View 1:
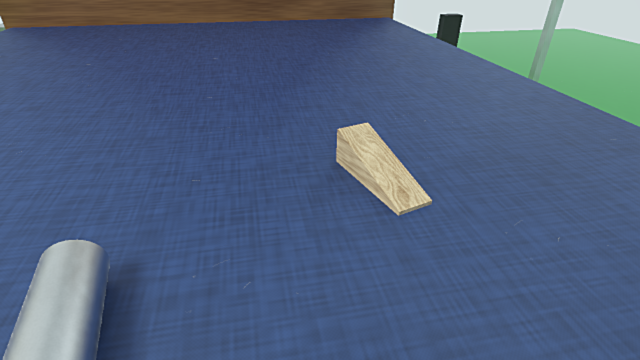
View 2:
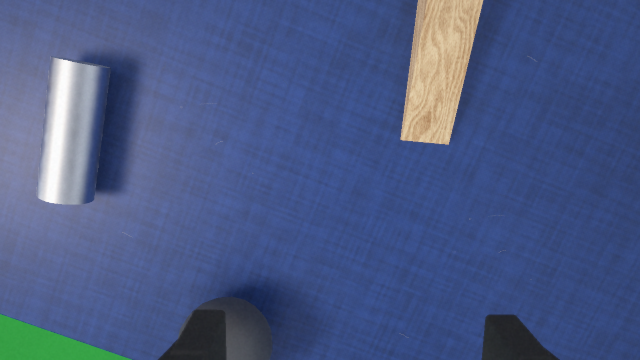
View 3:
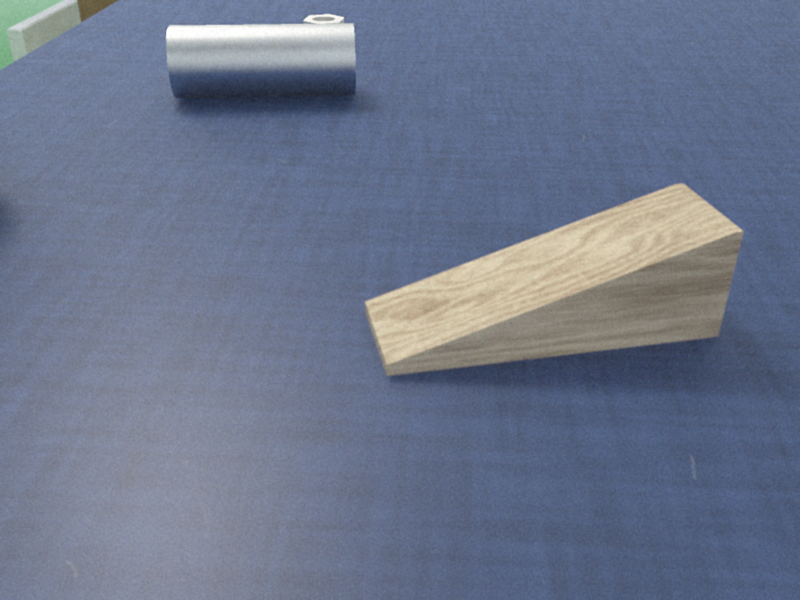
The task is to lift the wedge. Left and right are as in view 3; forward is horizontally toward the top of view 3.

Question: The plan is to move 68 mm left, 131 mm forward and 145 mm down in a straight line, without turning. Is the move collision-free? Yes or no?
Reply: Yes
